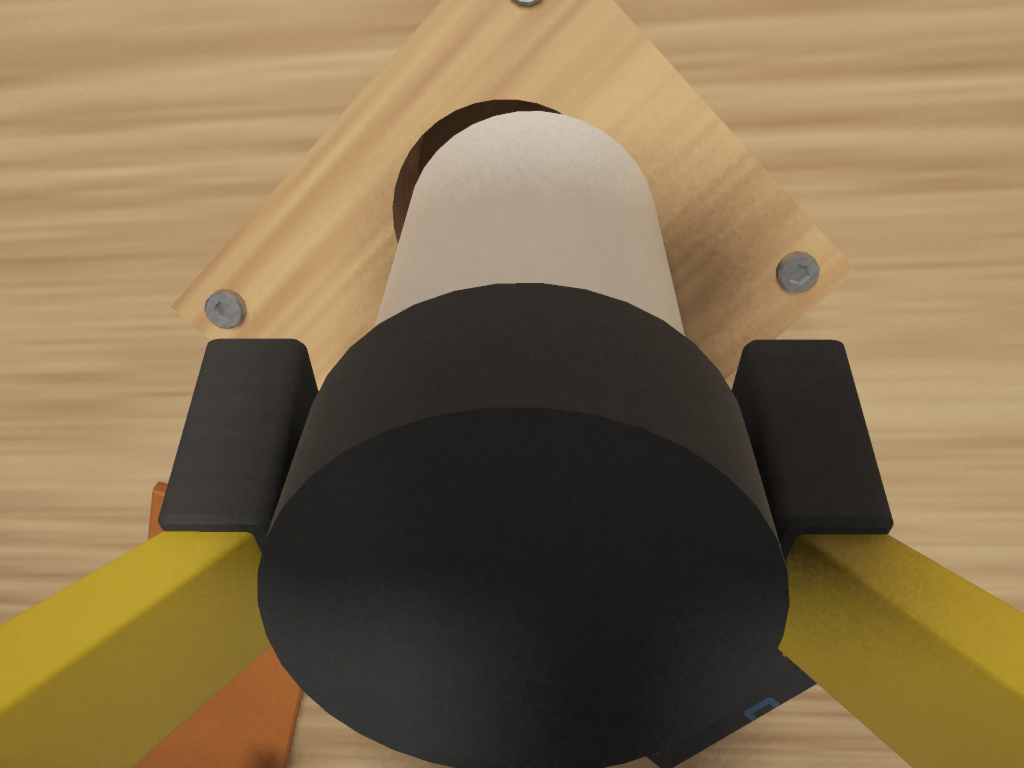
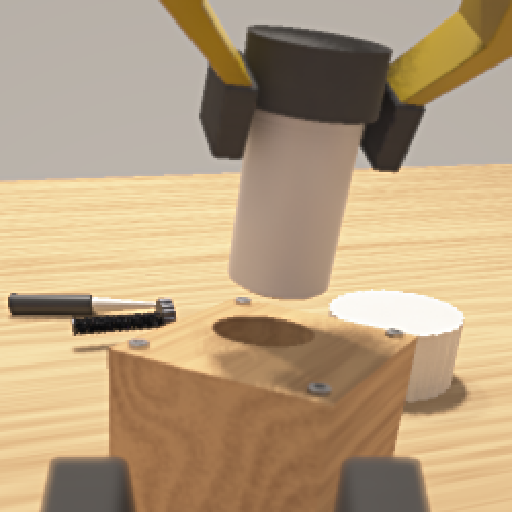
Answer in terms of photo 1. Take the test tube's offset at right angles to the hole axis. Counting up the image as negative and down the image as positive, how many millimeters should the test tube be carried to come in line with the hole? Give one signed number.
+2.2 mm
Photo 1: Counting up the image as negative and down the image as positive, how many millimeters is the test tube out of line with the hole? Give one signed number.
-2.2 mm
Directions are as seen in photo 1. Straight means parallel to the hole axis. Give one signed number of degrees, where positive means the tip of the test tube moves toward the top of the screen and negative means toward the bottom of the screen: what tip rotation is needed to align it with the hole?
-10
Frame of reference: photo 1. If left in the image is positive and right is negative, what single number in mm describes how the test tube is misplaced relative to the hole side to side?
-3.4 mm
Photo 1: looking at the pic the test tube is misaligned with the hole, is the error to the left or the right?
to the right
